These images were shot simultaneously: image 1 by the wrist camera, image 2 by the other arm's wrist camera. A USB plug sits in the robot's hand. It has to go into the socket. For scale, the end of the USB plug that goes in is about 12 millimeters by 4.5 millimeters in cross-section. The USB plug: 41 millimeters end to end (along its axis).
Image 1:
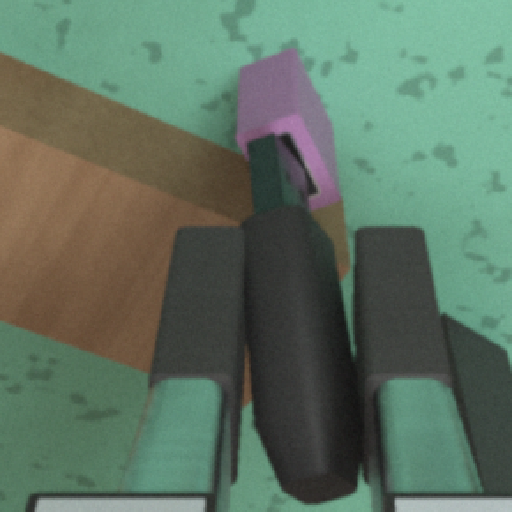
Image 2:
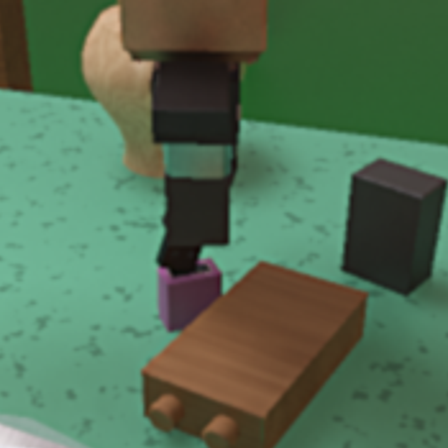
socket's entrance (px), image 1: (289, 168)
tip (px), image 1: (276, 156)
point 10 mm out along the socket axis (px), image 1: (291, 217)
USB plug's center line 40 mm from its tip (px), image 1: (317, 474)
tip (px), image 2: (174, 267)
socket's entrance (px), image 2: (189, 270)
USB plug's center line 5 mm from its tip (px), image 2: (179, 252)
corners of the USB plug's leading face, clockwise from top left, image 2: (154, 261), (190, 265), (195, 272), (159, 269)
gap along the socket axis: 0.23 cm
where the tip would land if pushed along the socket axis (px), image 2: (175, 273)
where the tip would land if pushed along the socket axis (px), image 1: (275, 145)
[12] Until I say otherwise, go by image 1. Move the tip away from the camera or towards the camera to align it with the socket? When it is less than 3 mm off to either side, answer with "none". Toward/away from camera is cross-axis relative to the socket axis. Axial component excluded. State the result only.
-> away
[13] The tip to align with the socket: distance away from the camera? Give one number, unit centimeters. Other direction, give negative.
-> 0.43
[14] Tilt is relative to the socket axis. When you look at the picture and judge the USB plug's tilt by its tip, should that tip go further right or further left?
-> The tip should go further right.
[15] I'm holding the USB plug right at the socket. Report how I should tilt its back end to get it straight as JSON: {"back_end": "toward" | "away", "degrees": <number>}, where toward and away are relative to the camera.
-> {"back_end": "toward", "degrees": 18}
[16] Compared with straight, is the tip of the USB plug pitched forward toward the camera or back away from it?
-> The tip is pitched forward toward the camera.
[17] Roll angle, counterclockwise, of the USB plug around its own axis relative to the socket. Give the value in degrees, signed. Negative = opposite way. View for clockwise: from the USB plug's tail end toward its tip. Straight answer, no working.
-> 1
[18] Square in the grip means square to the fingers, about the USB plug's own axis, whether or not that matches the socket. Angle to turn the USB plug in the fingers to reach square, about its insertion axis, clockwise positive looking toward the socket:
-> +22°
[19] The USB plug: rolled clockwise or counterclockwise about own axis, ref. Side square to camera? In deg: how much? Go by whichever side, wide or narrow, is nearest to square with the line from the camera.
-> counterclockwise, 19°
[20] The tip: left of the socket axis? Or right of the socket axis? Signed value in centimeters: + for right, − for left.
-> -0.20
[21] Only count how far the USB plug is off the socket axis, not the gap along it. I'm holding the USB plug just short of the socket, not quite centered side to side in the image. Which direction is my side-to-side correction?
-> Rightward.
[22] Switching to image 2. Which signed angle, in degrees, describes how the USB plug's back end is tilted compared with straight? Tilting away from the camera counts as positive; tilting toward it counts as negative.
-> +5°
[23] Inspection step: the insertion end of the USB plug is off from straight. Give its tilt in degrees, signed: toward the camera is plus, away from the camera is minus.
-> 5°
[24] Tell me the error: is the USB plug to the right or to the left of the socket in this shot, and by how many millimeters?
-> To the left, 4.4 millimeters
